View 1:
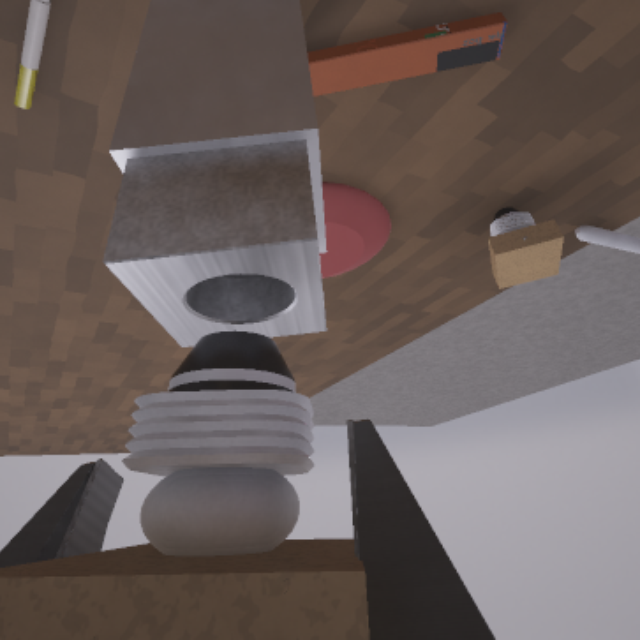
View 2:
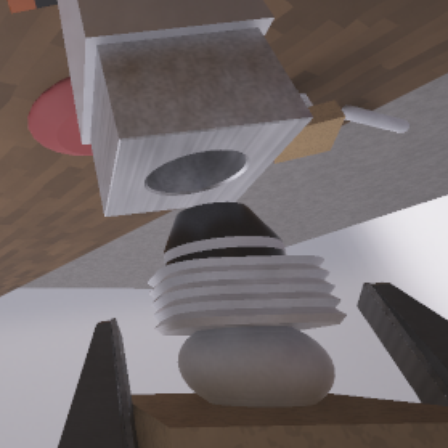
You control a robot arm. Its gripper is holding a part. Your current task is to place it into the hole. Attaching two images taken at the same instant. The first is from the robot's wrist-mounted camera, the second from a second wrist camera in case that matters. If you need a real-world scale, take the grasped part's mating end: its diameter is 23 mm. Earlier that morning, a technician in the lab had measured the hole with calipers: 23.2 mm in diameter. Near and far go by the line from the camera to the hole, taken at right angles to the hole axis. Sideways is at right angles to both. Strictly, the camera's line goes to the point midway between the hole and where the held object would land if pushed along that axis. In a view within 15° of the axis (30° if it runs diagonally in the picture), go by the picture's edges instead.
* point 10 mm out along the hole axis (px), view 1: (241, 347)
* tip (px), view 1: (237, 344)
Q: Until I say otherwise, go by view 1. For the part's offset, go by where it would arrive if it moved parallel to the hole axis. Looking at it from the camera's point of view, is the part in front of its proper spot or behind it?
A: front
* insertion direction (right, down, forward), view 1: [-0.10, -0.80, 0.59]
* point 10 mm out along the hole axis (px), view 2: (210, 216)
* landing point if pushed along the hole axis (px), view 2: (196, 171)
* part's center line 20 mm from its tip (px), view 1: (227, 460)
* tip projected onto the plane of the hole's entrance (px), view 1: (238, 298)
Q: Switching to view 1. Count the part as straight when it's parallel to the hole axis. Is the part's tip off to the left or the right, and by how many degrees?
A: The right, 4°
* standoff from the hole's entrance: 10.0 mm
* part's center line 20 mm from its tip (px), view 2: (239, 319)
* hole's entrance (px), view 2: (195, 175)
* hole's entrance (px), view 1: (241, 301)
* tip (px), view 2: (211, 214)
